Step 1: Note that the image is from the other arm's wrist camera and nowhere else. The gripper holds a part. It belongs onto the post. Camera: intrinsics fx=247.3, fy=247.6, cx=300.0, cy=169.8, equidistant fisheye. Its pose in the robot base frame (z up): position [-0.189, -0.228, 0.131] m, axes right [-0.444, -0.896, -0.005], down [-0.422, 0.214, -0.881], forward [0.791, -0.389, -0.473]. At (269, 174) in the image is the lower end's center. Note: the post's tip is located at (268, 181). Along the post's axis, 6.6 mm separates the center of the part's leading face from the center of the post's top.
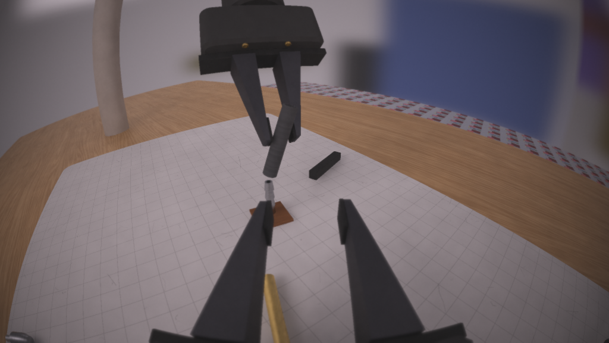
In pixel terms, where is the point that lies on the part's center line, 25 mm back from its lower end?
(278, 144)
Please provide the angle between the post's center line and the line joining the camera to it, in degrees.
59
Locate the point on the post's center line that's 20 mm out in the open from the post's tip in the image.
(266, 158)
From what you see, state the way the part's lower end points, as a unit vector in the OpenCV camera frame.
[-0.31, 0.88, 0.37]
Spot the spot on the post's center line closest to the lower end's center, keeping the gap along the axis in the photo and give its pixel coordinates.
(267, 174)
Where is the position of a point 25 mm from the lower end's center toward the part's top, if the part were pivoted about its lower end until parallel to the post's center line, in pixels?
(267, 144)
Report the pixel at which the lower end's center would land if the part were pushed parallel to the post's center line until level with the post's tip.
(270, 181)
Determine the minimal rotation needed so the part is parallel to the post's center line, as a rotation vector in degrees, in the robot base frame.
[-19, 3, 0]
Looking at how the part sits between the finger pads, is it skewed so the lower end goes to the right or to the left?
Left
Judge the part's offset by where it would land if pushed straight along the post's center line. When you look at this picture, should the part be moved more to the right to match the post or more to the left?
left
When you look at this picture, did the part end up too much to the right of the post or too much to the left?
right
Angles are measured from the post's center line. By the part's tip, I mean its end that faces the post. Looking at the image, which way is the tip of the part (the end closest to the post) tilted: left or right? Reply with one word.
left
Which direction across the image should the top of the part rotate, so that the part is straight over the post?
Left
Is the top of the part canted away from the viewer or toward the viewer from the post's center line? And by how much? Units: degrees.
3° away
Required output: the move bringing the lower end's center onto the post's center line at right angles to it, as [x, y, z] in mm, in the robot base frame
[0.8, 1.1, 0.0]
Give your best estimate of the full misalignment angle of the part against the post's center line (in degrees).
19
